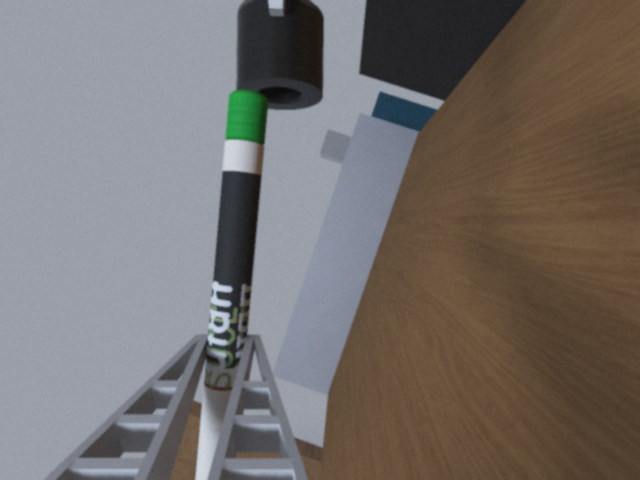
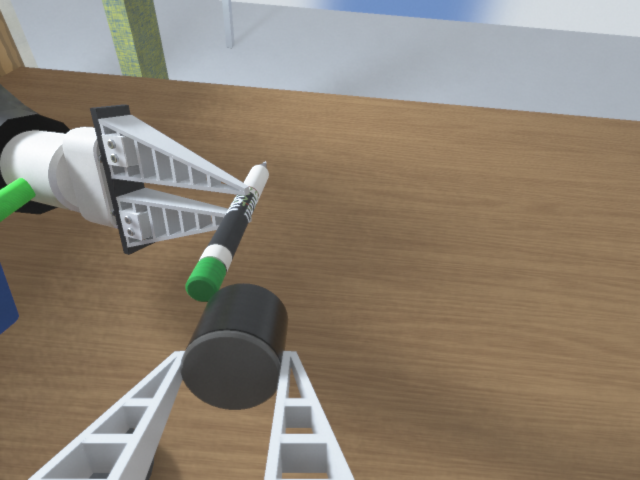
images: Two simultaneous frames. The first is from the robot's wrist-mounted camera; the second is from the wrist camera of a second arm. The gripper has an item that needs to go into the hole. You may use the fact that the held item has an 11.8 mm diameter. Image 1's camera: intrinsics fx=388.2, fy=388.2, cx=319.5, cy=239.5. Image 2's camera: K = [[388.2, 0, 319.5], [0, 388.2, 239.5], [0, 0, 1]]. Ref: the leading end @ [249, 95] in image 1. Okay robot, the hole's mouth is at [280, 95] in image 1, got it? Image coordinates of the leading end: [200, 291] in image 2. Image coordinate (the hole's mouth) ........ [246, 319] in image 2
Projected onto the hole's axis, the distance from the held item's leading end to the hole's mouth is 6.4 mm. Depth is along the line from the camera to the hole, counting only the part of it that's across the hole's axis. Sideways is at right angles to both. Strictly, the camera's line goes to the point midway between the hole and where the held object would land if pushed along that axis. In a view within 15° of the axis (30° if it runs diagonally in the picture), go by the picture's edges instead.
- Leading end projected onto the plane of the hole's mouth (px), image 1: [249, 74]
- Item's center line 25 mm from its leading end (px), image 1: [241, 178]
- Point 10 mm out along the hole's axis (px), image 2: [251, 303]
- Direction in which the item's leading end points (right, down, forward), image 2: [-0.04, 0.49, -0.87]
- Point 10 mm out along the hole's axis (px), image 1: [279, 124]
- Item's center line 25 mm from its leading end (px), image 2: [218, 254]
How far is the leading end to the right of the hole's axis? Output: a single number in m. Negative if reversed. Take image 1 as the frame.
-0.010
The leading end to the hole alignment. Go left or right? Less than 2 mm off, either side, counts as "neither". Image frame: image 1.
Right
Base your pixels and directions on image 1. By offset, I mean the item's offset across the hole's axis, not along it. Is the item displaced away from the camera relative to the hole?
No
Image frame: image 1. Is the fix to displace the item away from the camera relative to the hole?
Yes
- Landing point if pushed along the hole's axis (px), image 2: [195, 300]
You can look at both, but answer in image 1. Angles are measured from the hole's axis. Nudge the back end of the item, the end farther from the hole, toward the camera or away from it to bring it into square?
Toward the camera
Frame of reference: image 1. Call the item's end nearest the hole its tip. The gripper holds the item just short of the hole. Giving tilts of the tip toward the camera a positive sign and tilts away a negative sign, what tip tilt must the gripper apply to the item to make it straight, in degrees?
-3°
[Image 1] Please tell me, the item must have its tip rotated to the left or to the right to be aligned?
To the left.
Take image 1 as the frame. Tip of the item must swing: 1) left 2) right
1
